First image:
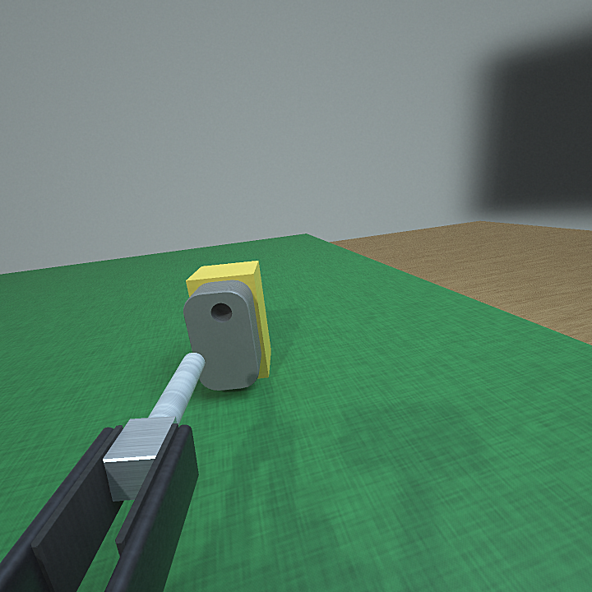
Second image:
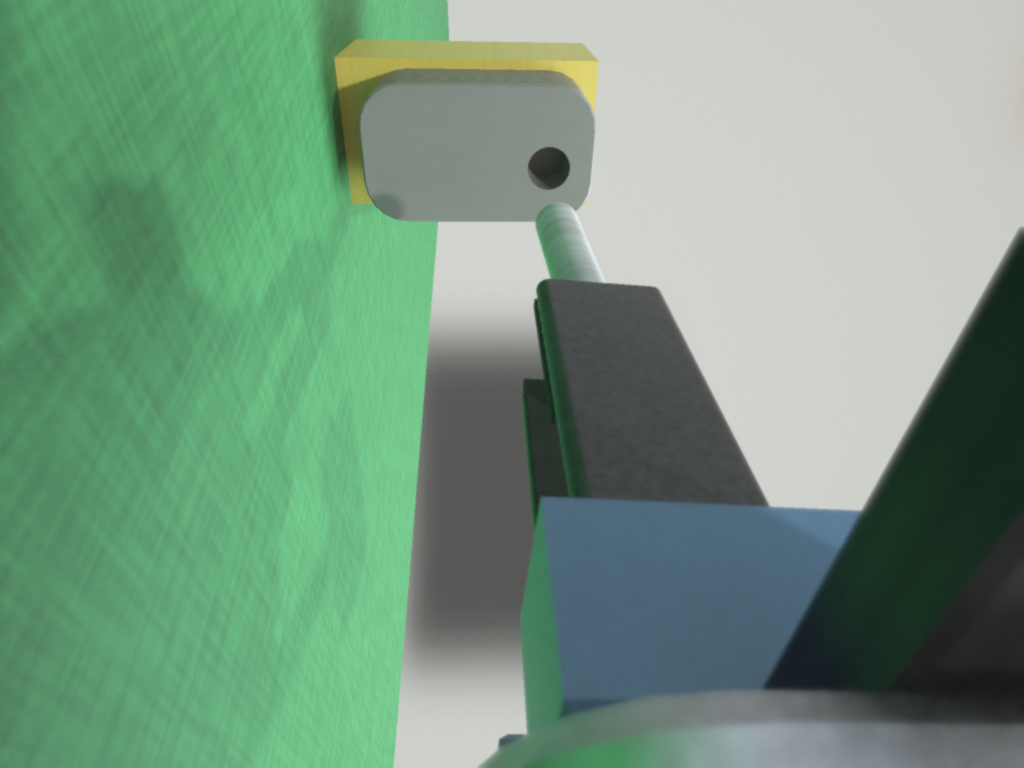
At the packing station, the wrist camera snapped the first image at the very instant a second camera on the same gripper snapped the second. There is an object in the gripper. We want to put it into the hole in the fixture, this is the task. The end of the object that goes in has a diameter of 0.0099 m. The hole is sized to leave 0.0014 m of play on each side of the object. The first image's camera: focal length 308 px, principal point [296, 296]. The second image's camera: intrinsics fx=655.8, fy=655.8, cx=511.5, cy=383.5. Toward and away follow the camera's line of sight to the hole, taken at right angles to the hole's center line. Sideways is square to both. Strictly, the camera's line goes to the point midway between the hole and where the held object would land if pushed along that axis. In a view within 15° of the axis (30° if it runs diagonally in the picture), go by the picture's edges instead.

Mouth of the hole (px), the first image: [221, 312]
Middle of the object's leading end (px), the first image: [193, 362]
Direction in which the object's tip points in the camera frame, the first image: [-0.08, -0.26, 0.96]
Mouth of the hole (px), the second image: [548, 168]
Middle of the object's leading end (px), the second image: [556, 222]
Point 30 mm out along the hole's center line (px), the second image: [558, 202]
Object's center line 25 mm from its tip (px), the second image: [574, 273]
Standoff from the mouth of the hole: 52.6 mm
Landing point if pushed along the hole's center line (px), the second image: [540, 159]
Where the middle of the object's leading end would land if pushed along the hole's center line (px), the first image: [217, 317]
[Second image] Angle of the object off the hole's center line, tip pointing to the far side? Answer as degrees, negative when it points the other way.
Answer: -4
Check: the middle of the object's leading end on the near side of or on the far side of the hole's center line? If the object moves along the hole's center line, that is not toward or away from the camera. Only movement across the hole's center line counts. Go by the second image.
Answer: Near side
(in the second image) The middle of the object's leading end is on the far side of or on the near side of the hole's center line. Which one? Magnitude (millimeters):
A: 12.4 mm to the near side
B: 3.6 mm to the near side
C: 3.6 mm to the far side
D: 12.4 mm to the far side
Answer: B
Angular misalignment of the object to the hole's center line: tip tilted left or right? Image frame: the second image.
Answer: Left
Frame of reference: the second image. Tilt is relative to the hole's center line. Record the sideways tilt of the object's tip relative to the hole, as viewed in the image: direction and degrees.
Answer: Left, 2°
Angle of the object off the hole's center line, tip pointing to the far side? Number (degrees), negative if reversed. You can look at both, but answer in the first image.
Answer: 4
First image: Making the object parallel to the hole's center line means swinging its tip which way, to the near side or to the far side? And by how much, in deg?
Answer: Near side, 4 degrees
